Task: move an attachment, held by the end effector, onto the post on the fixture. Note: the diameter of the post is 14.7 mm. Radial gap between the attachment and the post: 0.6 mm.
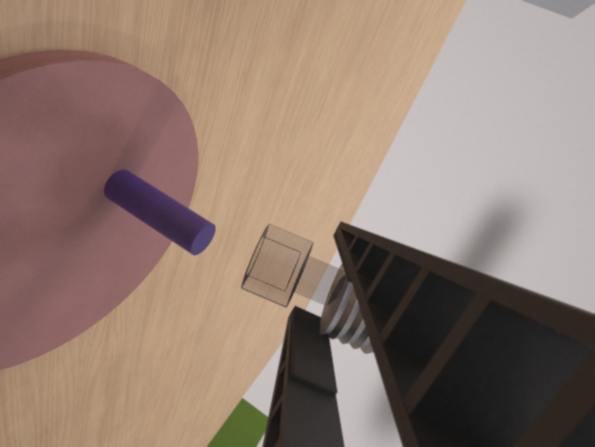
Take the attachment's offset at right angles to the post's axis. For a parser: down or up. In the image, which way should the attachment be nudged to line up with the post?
down

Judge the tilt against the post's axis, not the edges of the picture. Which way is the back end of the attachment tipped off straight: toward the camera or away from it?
The back end is tipped away from the camera.

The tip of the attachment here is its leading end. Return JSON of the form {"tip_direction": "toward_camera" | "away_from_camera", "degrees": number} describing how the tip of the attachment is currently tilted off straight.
{"tip_direction": "toward_camera", "degrees": 11}

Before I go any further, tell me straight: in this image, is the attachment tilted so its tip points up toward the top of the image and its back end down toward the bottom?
No

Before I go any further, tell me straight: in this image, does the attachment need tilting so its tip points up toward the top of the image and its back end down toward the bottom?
Yes

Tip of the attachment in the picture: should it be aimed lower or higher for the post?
higher

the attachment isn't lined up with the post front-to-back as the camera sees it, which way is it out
forward, toward the camera

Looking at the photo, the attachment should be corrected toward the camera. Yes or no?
No
